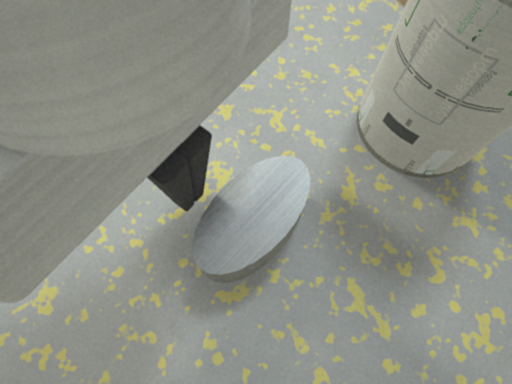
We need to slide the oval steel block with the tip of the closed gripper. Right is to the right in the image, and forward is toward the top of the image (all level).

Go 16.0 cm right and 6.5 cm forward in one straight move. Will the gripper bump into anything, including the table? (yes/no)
yes
